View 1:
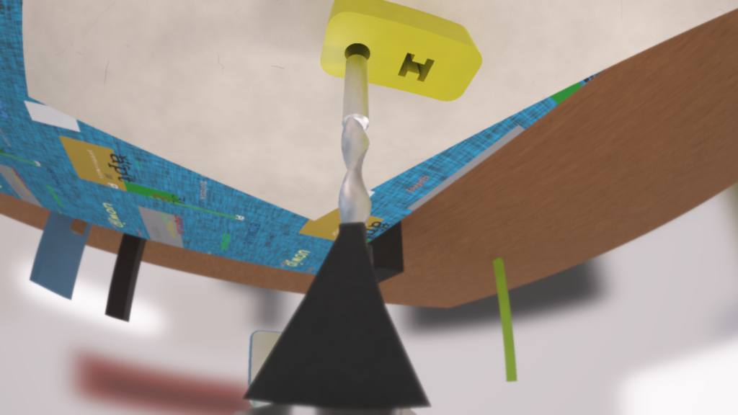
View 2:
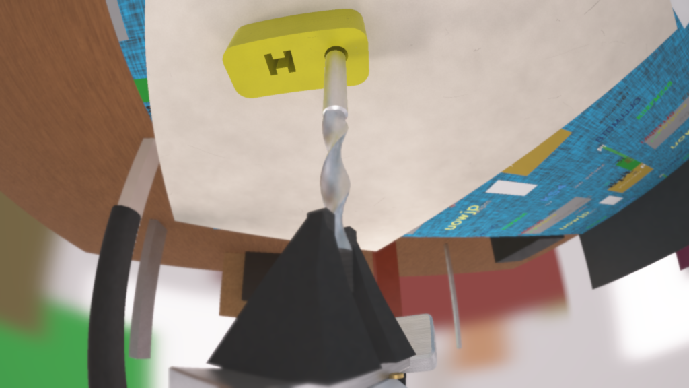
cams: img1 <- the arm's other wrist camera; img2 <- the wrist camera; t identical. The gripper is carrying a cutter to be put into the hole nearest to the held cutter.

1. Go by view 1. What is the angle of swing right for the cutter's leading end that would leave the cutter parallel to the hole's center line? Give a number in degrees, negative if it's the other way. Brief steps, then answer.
Leading end at (356, 62)
50 mm back along its center line: (355, 135)
If it were straight, that would be at (353, 135)
The difference has a component of 1.5 px right
At about 2.75 px/mm, that's 1.5 / 2.75 = 0.5 mm
Its tail end leans asin(0.5 / 50) = 1° that way, so its leading end points left
Answer: 1
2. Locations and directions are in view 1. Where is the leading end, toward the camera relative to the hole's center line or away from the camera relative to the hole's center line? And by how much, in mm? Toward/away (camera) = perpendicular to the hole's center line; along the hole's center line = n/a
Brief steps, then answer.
View 1: leading end at (356, 62), hole at (357, 53)
View 2: leading end at (335, 57), hole at (336, 55)
Let g be the gap along the axis, d the offset away from view 1's camera, and s the offset to the right in view 1
s ≈ -0.2 mm
In view 1 it looks 4.2 mm out along the axis: 0.51 g + 0.86 d = 4.2
In view 2 it looks 0.8 mm out along the axis: 0.52 g - 0.81 d + 0.25 s = 0.8
Solving: g = 4.8 mm, d = 2.0 mm
Answer: away, 2.0 mm
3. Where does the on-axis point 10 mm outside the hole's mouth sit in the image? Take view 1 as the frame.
(356, 64)
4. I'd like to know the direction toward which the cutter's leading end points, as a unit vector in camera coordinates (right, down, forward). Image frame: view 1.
[-0.02, -0.88, 0.47]
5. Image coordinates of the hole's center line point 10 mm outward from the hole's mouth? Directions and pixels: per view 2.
(336, 65)
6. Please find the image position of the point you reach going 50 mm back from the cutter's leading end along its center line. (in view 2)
(335, 126)
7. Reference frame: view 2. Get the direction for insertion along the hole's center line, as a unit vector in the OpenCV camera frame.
[-0.03, -0.88, 0.48]
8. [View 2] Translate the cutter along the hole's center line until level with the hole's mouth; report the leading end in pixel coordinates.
(335, 52)
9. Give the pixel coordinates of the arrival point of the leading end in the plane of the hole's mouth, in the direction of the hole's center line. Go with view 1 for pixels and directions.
(356, 57)
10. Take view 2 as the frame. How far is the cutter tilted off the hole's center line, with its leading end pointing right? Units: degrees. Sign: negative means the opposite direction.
1
